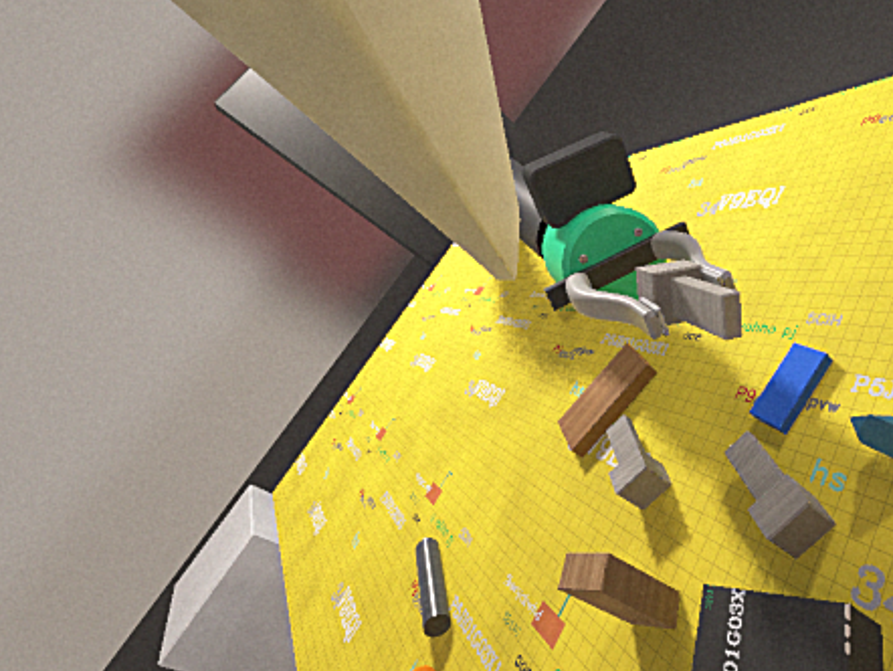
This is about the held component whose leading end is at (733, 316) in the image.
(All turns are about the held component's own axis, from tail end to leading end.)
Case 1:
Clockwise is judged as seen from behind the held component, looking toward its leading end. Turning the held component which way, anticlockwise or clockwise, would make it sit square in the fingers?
Clockwise
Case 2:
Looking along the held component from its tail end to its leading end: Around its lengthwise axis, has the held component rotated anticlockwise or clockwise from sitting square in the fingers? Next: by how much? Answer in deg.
18 degrees anticlockwise
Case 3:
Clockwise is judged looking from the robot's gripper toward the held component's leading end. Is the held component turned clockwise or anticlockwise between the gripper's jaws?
Anticlockwise
